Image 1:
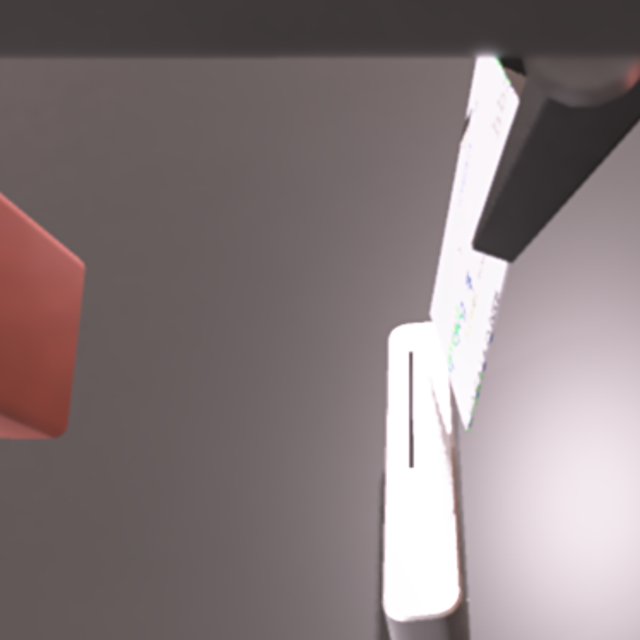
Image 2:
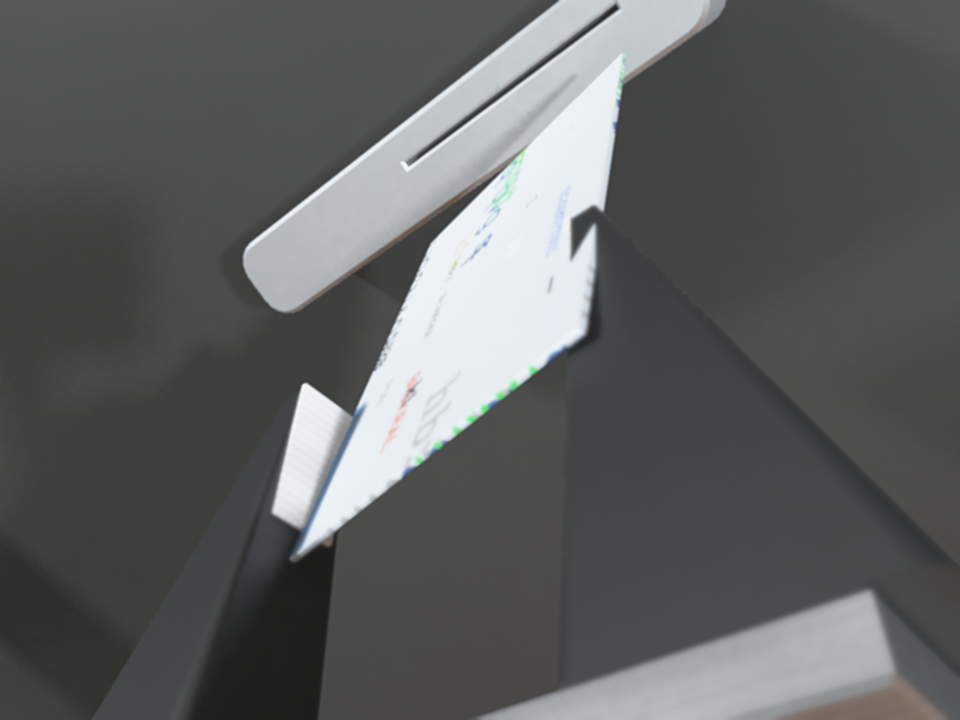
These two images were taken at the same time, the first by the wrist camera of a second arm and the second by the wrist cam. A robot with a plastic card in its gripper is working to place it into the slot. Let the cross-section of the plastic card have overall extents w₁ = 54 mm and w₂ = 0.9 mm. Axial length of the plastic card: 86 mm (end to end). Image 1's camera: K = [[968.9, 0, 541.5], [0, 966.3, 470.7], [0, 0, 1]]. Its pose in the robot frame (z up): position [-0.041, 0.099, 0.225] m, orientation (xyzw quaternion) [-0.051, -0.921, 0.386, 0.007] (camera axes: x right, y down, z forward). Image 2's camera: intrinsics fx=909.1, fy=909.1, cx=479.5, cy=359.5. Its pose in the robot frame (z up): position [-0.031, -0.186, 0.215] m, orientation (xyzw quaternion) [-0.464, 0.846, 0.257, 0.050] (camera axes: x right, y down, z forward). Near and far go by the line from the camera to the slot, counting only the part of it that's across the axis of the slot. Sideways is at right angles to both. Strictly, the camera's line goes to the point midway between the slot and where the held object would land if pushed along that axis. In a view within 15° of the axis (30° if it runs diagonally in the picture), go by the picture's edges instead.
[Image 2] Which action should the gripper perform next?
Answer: Swing the plastic card's tail end 15 degrees up in the image, pivoting on its tip. Roll it 10 degrees clockwise, as seen from its tail end. Move the plastic card 12.4 mm up in the image and 1.3 mm farther from the camera. Then slide it straight in.

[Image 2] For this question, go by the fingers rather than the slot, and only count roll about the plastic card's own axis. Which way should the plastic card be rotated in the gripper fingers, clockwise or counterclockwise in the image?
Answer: Clockwise

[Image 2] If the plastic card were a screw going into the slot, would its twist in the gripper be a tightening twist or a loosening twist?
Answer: It would be a loosening twist of 10 degrees.
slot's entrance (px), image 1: (411, 405)
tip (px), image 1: (448, 369)
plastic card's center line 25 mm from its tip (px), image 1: (463, 298)
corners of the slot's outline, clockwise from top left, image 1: (408, 352), (412, 351), (413, 465), (408, 465)
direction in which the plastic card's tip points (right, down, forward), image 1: [-0.23, 0.71, 0.67]
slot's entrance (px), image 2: (503, 91)
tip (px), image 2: (520, 157)
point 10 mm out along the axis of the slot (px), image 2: (488, 98)
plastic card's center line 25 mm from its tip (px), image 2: (500, 217)
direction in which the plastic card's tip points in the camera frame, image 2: [0.18, -0.59, 0.79]
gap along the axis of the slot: 12.5 mm
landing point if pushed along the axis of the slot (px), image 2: (538, 144)
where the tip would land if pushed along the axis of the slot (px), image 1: (452, 401)

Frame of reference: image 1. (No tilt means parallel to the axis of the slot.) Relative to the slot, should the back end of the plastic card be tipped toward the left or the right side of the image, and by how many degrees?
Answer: Toward the left side, 15 degrees

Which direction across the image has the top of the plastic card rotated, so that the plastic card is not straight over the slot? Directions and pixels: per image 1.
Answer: Right
